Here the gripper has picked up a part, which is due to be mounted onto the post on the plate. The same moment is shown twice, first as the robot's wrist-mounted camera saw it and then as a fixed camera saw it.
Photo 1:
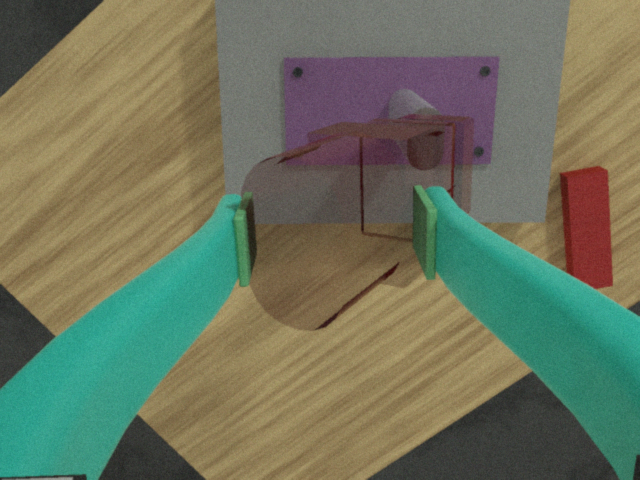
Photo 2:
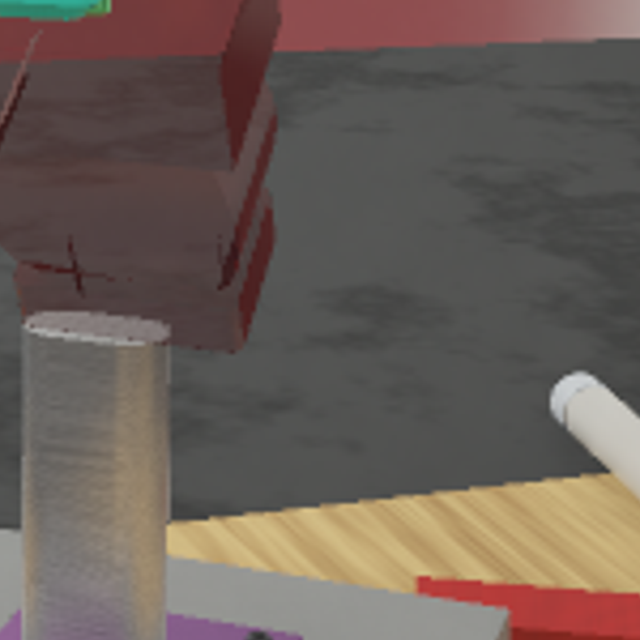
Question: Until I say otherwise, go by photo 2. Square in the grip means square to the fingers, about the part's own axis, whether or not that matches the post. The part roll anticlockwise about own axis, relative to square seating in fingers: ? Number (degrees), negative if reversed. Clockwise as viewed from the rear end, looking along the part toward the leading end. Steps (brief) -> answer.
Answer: Across its leading end, its midline runs from (43, 267) to (260, 293)
Square in the fingers, that would run from (43, 266) to (260, 293)
So it's rolled about 0°
=> 0
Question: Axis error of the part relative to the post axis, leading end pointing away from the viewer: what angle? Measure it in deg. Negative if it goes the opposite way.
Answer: 31
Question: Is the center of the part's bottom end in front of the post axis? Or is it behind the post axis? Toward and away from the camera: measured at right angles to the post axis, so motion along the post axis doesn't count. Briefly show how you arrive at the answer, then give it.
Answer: Photo 2: leading end at (150, 279), post at (96, 327)
Photo 1: leading end at (438, 163), post at (425, 139)
Let g be the gap along the axis, d the offset away from photo 2's camera, and s the offset to the right in photo 2
s ≈ 7.3 mm
In photo 2 it looks 6.6 mm out along the axis: 0.95 g + 0.31 d = 6.6
In photo 1 it looks -2.0 mm across the axis (right is positive): 0.91 d - 0.42 s = -2.0
Solving: g = 6.6 mm, d = 1.2 mm
=> Behind
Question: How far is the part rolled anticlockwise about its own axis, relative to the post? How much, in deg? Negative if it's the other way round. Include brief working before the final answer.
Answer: Across its leading end, its midline runs from (43, 267) to (260, 293)
Matched to the post, that would run from (44, 264) to (259, 296)
So it's rolled about 2° anticlockwise
=> 2
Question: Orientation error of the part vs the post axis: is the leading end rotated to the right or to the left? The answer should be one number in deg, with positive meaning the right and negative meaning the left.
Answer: 8
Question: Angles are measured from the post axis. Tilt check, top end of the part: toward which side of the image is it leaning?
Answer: Left
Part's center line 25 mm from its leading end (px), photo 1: (405, 182)
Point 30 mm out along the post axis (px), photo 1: (442, 158)
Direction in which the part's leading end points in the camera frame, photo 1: [0.52, -0.32, 0.79]
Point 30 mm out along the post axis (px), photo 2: (98, 114)
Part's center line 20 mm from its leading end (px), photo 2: (131, 178)
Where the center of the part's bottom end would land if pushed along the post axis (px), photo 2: (149, 325)
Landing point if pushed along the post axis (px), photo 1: (435, 159)
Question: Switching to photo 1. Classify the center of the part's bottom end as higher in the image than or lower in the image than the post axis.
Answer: Lower
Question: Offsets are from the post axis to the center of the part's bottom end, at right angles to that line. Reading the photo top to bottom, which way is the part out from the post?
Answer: Toward the bottom
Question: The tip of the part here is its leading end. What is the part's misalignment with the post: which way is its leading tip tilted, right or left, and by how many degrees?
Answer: Right, 32 degrees
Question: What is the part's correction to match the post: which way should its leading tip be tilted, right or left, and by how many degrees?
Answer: Left, 32 degrees
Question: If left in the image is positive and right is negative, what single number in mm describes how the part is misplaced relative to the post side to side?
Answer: -3.5 mm
